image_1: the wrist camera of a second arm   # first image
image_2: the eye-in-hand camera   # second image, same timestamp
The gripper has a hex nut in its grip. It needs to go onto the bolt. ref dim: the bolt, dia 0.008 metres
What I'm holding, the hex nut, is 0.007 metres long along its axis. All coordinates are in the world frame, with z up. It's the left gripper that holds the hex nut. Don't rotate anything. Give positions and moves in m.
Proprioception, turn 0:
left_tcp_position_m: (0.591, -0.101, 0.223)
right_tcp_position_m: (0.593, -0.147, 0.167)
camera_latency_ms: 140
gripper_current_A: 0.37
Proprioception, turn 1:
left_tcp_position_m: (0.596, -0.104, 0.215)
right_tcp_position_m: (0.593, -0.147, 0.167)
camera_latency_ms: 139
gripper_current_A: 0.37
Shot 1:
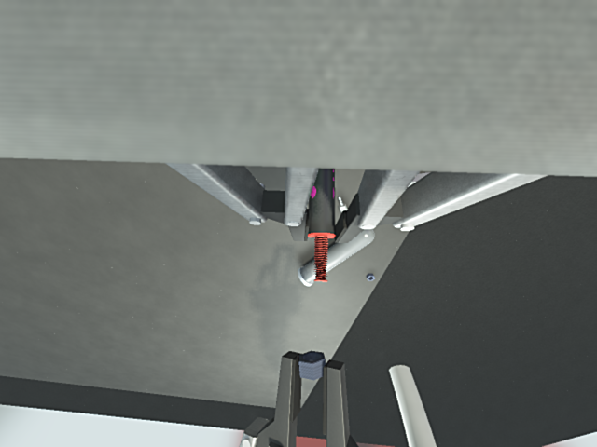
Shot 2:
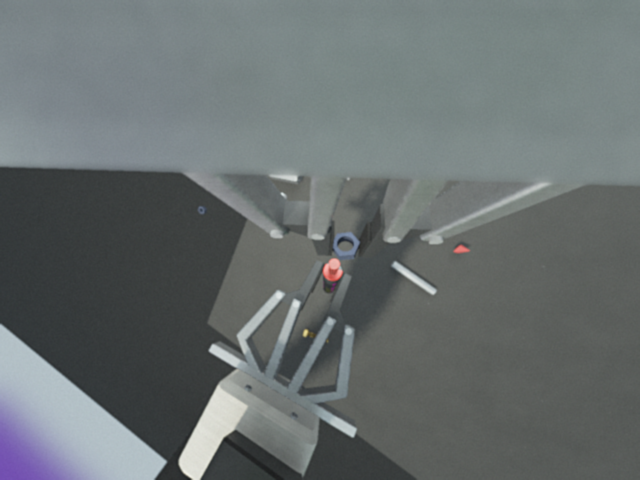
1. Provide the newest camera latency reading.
139 ms
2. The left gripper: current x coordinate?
0.596
